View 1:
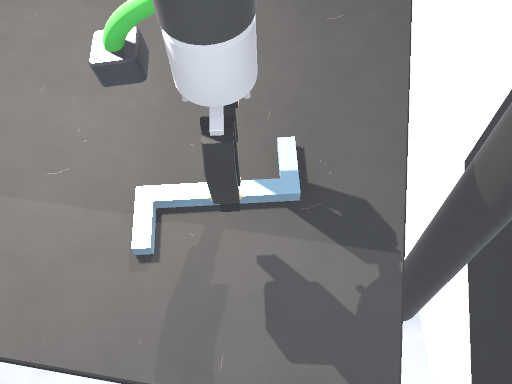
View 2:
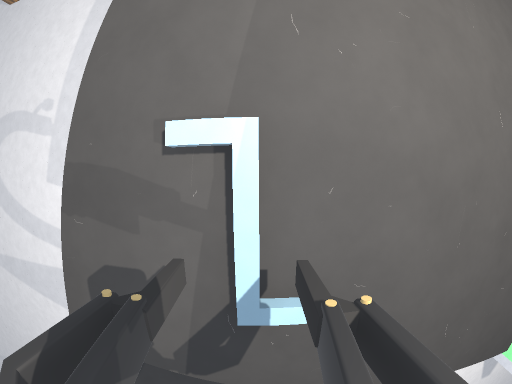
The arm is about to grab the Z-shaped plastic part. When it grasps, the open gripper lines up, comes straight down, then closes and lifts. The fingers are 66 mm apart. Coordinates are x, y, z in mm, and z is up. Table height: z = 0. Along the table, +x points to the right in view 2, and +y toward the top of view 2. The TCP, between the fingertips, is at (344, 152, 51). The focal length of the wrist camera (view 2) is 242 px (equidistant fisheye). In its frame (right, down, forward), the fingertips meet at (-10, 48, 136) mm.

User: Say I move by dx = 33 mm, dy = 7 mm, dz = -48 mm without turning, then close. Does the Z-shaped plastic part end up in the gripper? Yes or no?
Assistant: No
